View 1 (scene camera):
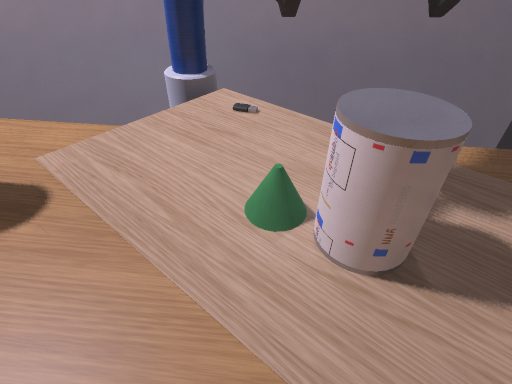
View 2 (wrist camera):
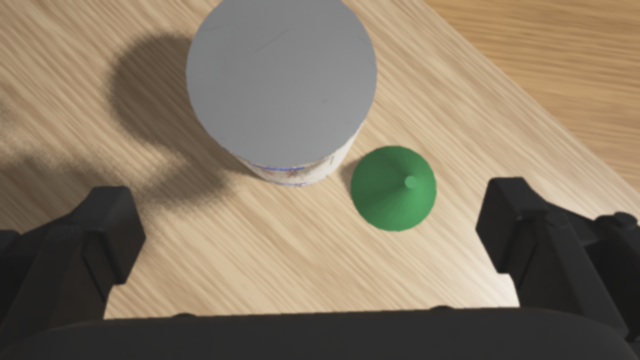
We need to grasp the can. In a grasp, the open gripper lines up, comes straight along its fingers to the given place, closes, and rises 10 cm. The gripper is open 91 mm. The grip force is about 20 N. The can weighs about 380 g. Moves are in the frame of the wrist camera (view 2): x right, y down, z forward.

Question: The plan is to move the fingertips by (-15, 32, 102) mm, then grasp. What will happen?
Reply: The fingers miss it, and close on air.
